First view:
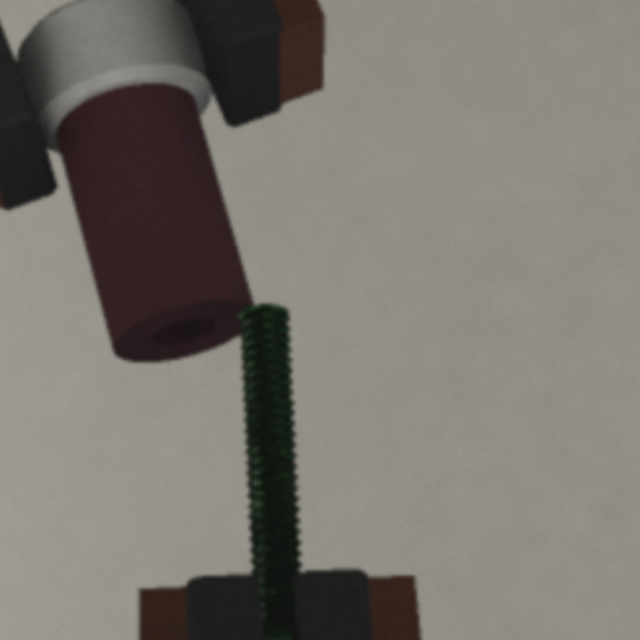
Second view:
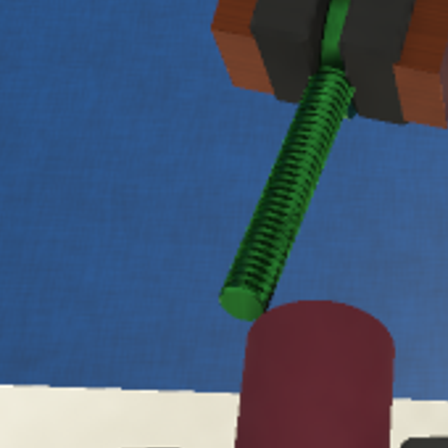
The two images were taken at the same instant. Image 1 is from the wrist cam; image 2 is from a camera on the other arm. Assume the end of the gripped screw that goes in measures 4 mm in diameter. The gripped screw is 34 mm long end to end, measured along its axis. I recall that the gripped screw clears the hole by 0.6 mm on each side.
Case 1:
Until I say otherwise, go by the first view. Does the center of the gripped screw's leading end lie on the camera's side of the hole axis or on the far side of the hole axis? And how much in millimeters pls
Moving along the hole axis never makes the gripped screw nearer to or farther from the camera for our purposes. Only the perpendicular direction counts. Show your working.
The first view: tip at [264, 311], hole at [185, 332]
The second view: tip at [241, 306], hole at [320, 347]
Let g be the gap along the axis, d the offset away from the first view's camera, and s the offset to the right in the first view
s ≈ 6.3 mm
In the first view it looks 0.1 mm out along the axis: 0.94 g + 0.34 d - 0.01 s = 0.1
In the second view it looks 2.7 mm out along the axis: 0.79 g - 0.62 d = 2.7
Solving: g = 1.2 mm, d = -2.8 mm
Answer: 2.8 mm to the camera's side
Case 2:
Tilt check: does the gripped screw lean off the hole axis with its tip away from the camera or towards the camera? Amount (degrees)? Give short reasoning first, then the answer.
If it were straight, the gripped screw would be seen about 70° from end-on
It's seen about 69° from end-on
Its back end leans 70 - 69 = 1° towards the camera, so its tip points away from the camera
Answer: 1 degree away
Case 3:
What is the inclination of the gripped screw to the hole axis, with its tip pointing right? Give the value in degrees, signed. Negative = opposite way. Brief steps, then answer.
Tip at [264, 311]
20 mm back along its center line: [276, 566]
If it were straight, that would be at [335, 557]
The difference has a component of 59.0 px left
At about 13.54 px/mm, that's 59.0 / 13.54 = 4.4 mm
Its back end leans asin(4.4 / 20) = 13° that way, so its tip points right
Answer: +13
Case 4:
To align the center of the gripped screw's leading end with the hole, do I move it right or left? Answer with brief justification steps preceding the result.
Tip at [264, 311], hole at [185, 332]
Gap along the axis ≈ 1.2 mm
Pushed straight in, it lands at [260, 297]
Its miss has a component of 81.8 px right
Scale that way ≈ 12.93 px/mm
Offset = 81.8 / 12.93 = 6.3 mm
Answer: left
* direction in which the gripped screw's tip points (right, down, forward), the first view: [-0.05, -0.97, 0.25]
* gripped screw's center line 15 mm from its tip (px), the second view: [298, 168]
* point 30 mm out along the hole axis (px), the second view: [343, 78]
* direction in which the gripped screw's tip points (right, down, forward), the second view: [-0.28, 0.78, -0.56]
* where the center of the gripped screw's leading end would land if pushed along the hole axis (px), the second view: [240, 317]
